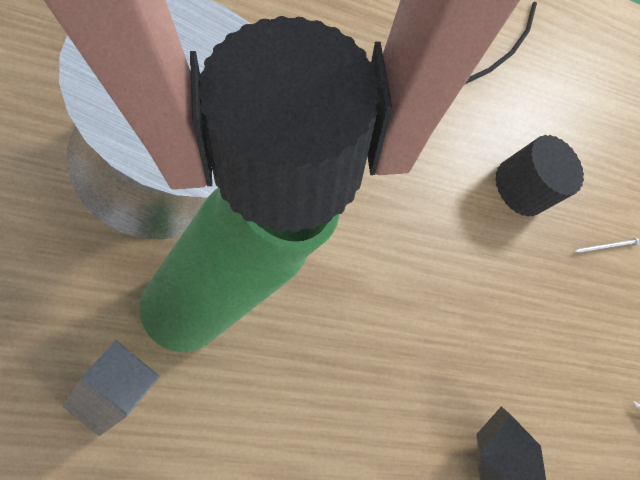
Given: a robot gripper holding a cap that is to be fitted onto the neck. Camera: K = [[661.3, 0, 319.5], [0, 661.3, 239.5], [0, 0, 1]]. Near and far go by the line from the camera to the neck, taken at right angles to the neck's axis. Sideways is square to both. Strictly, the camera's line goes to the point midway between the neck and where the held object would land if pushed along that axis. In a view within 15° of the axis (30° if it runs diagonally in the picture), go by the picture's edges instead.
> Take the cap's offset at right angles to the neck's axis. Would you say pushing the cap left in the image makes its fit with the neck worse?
Yes
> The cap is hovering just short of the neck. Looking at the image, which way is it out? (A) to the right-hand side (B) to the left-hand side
B
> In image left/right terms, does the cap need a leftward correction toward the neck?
No
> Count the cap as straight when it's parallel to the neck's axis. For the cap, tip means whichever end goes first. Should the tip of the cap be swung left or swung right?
It should be swung left.
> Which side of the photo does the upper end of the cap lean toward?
The left.
